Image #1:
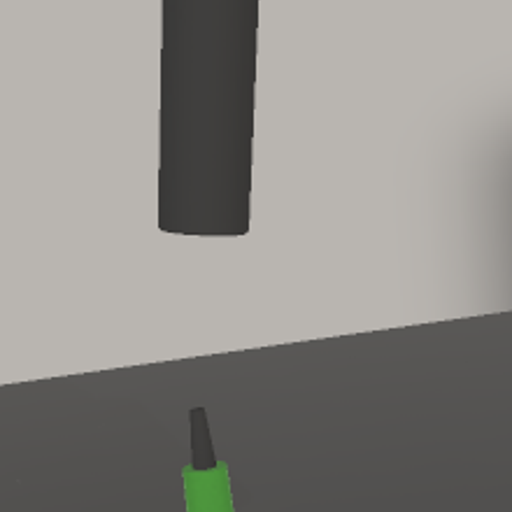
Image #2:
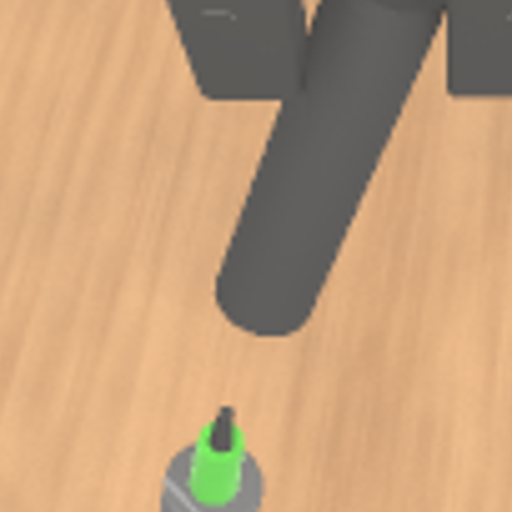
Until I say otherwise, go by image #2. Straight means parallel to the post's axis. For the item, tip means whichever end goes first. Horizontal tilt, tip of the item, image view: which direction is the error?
Left

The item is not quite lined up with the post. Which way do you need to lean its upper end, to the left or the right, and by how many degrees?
To the left, 7.1°

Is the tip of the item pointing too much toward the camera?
Yes

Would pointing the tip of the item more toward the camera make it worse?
Yes

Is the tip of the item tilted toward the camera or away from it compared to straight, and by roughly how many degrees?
Toward the camera, 5.6°

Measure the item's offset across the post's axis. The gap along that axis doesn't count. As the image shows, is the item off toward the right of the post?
Yes

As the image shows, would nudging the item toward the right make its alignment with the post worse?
Yes

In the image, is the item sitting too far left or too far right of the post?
Right

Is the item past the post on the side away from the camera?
Yes

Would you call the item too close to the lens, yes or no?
No

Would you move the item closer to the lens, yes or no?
Yes
